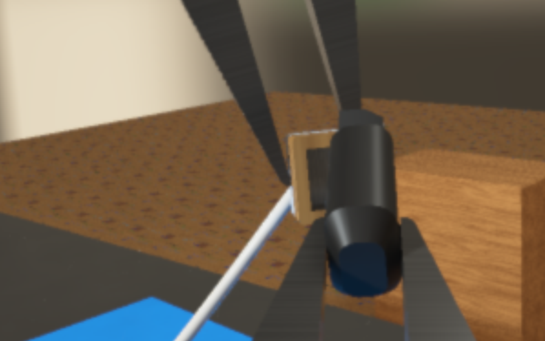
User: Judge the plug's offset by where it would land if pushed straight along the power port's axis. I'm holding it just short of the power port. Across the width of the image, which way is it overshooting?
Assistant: To the right.
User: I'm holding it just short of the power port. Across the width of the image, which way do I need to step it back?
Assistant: To the left.
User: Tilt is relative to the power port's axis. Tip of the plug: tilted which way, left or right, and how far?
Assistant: 10° to the right
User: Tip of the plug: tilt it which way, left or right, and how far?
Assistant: 10° to the left
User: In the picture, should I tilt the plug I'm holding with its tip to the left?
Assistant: Yes
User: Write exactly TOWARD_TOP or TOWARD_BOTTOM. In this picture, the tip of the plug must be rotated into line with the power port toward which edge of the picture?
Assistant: TOWARD_BOTTOM
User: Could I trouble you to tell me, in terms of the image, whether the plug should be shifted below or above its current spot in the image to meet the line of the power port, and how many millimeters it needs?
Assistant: Below, 14 mm
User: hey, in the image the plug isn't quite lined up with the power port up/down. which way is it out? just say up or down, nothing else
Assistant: up
